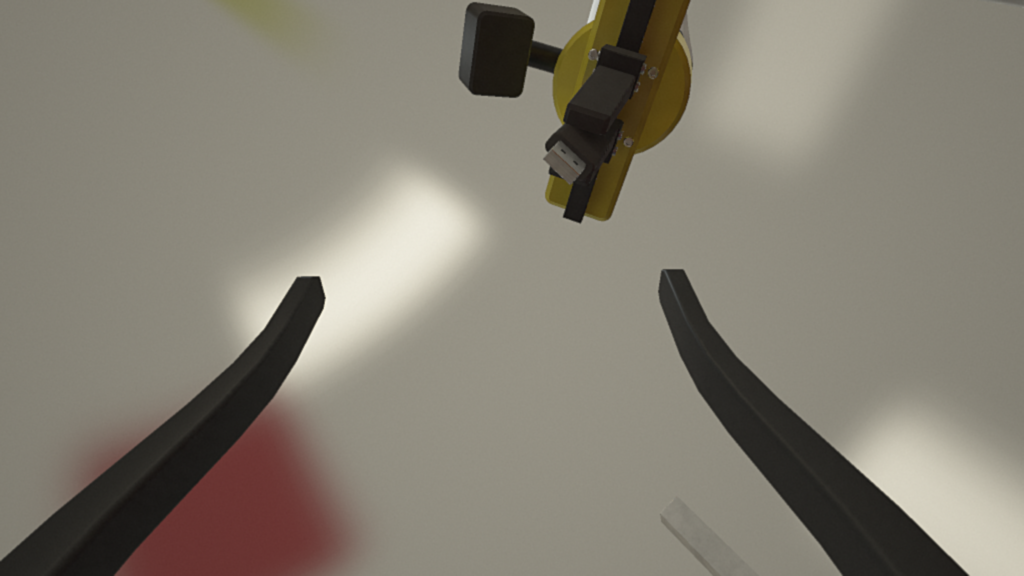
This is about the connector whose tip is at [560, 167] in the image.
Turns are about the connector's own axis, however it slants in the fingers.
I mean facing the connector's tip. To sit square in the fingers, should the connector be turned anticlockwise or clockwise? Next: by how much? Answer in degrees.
anticlockwise, 25 degrees
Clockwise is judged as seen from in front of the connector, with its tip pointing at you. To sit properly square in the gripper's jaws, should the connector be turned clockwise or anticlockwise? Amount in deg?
anticlockwise, 25 degrees
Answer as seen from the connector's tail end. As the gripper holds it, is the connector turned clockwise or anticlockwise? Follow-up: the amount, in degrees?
anticlockwise, 25 degrees
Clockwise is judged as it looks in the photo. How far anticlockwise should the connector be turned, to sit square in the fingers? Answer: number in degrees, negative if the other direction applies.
25
